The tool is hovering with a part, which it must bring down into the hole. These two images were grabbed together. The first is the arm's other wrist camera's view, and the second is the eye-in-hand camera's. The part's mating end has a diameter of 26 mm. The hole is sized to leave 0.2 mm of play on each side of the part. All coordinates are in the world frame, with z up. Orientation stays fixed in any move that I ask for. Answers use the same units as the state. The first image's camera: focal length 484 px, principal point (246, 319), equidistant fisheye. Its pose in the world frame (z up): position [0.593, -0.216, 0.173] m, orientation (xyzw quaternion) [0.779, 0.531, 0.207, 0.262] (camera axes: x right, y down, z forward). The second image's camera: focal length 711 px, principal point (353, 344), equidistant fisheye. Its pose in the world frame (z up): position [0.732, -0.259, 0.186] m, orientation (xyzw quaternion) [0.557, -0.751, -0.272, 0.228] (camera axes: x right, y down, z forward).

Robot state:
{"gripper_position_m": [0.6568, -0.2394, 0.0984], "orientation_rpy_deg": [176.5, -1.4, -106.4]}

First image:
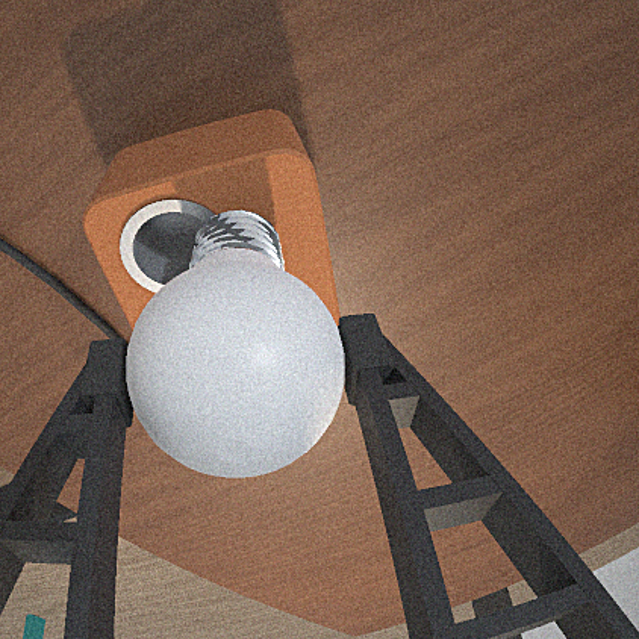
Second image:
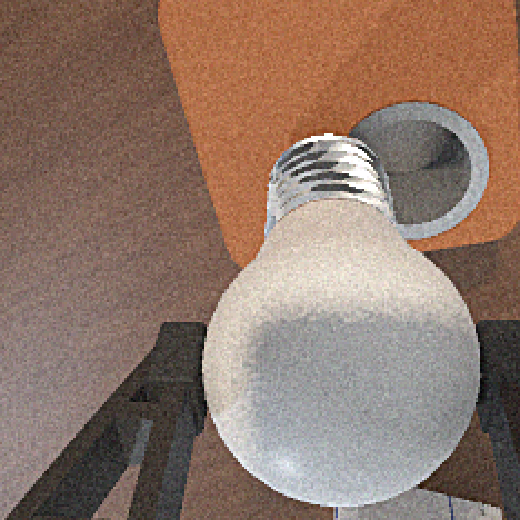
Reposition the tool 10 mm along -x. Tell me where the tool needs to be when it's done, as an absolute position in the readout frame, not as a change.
[0.6468, -0.2394, 0.0984]
